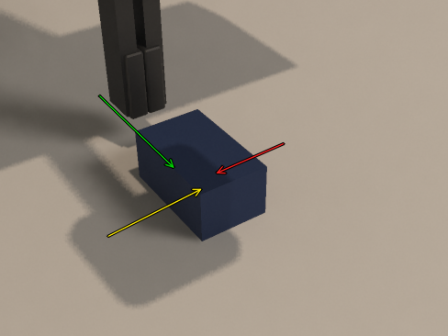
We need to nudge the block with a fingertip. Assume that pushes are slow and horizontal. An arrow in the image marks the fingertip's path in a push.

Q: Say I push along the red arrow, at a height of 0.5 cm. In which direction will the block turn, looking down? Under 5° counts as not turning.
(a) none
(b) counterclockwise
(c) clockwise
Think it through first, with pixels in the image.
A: The push goes from (283, 143) to (217, 172).
In the image, it goes mostly left.
The center of mass is at (199, 171). Projected to the push's height, it's at (200, 179).
The push's line passes through the center of mass.
Pushing left, through the center of mass, slides it with almost no turn.
Answer: a
